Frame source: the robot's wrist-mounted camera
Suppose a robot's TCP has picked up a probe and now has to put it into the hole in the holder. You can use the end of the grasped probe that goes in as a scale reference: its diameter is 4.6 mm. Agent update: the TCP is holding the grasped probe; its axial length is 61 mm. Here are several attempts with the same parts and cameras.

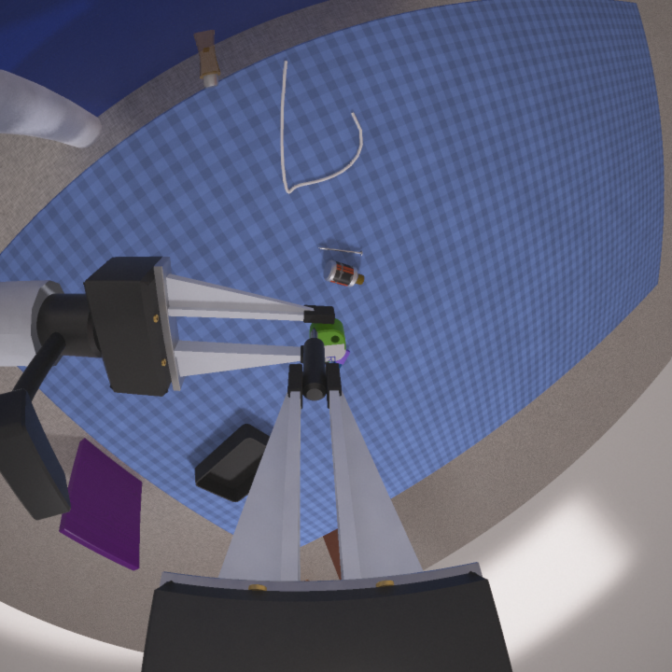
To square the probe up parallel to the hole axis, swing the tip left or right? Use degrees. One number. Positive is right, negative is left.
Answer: 0
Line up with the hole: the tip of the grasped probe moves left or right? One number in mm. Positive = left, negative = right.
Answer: -12.7
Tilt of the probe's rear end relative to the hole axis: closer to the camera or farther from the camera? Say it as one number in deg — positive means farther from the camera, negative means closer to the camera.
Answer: 0
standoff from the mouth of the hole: 0.2 mm

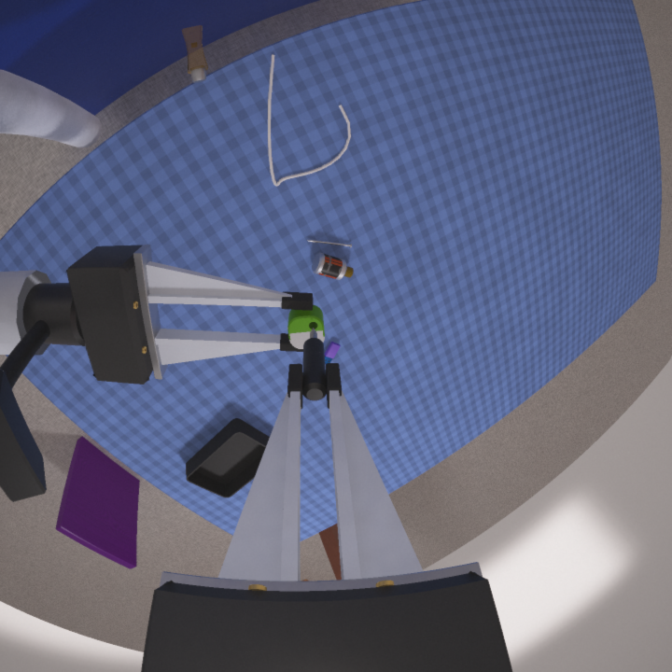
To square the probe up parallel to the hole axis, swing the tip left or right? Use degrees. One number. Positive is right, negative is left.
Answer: 0
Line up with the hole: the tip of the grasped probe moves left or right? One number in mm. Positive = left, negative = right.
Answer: 0.0
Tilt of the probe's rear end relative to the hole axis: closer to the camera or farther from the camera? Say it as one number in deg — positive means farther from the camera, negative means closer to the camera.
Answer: 0
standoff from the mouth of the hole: 3.0 mm

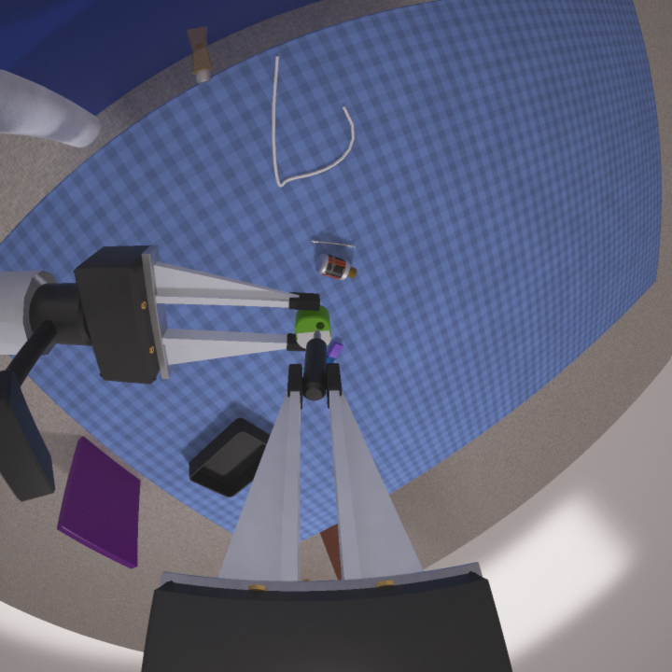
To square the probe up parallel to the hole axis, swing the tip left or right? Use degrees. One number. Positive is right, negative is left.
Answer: -3
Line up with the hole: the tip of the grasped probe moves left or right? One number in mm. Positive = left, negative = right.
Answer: -1.8
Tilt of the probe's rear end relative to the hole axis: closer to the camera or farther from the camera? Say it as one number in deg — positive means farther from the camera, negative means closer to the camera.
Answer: -1
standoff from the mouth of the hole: 5.3 mm

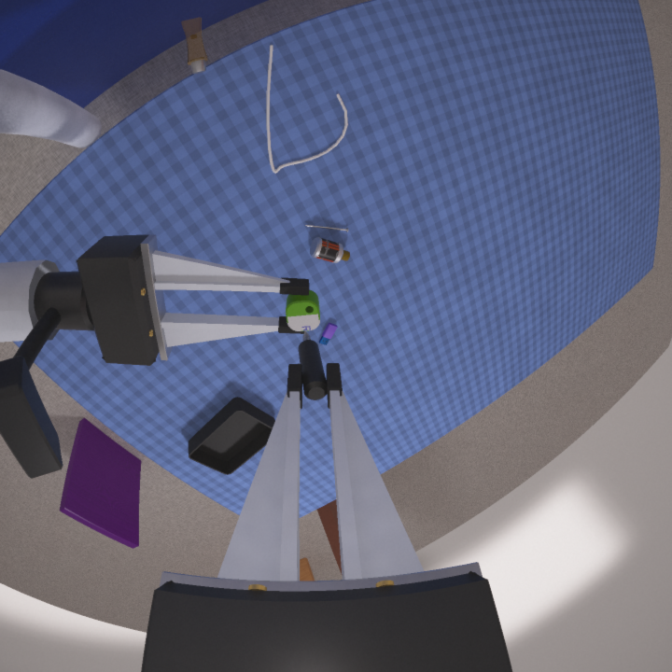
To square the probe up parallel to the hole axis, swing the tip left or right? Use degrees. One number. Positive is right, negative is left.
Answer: 5
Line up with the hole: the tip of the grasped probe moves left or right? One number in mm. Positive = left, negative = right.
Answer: -2.4
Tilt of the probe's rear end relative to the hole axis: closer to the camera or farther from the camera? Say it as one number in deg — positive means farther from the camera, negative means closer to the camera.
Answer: -6
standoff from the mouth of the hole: 22.7 mm

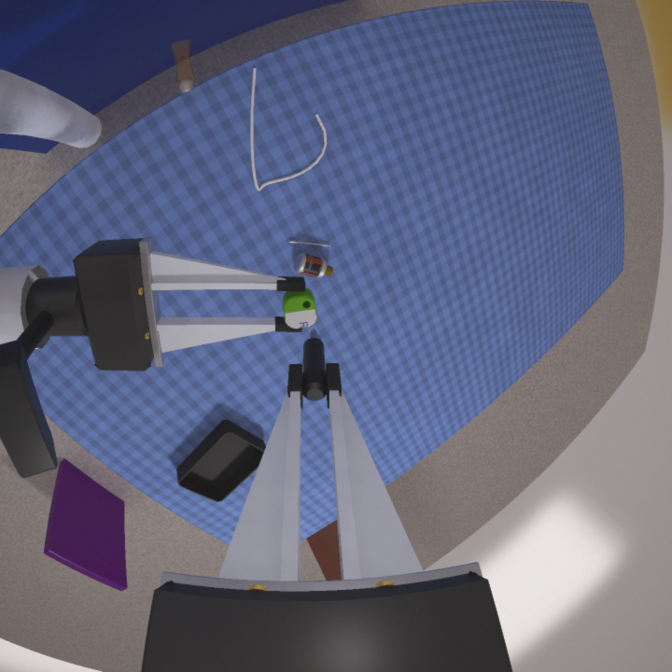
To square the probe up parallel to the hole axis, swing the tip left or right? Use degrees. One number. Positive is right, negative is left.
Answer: -5
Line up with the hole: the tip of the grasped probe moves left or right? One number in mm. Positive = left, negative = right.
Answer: 1.4
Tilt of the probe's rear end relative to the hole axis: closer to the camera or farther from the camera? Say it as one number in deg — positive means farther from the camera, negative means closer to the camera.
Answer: 2
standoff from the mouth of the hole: 28.7 mm

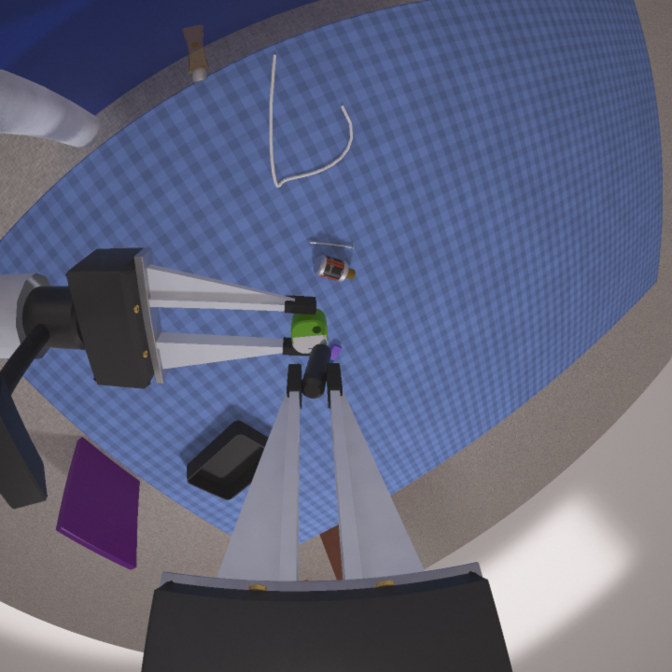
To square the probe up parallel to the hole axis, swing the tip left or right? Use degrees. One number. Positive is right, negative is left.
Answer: -7
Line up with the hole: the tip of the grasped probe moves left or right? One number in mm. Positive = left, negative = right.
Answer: 4.7
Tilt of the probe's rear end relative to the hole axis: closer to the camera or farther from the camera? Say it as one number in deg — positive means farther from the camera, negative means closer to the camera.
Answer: -10
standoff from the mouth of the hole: 0.6 mm

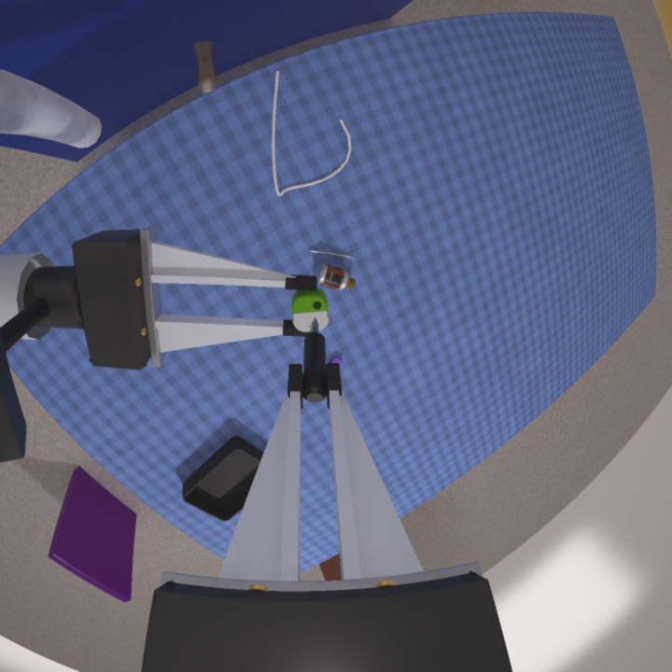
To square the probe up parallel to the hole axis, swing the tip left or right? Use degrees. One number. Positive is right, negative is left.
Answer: -2
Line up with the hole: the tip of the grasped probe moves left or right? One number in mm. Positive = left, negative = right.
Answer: -1.6
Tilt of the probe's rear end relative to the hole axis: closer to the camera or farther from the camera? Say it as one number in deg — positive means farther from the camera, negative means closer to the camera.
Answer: 17
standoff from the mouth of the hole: 6.3 mm
